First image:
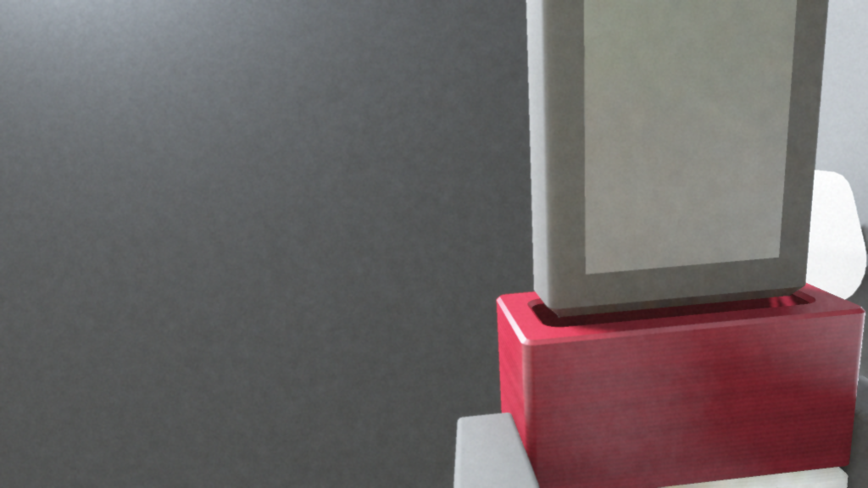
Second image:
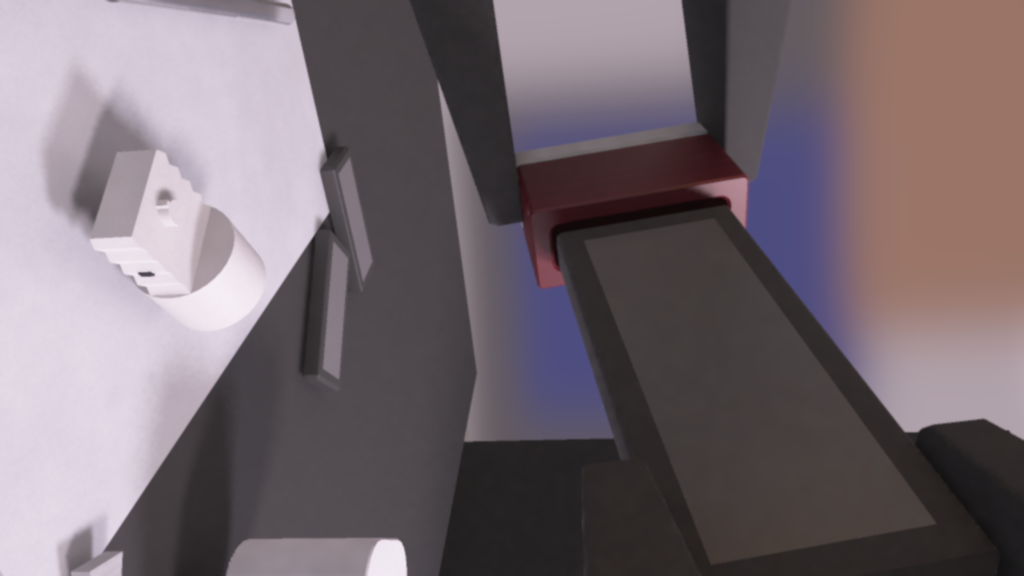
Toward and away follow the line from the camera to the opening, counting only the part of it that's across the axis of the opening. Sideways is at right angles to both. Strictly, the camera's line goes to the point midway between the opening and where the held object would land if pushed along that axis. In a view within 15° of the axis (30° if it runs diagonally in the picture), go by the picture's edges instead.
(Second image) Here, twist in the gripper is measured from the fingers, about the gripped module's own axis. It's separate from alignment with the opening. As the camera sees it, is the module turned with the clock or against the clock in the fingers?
against

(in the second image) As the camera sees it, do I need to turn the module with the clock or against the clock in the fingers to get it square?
with
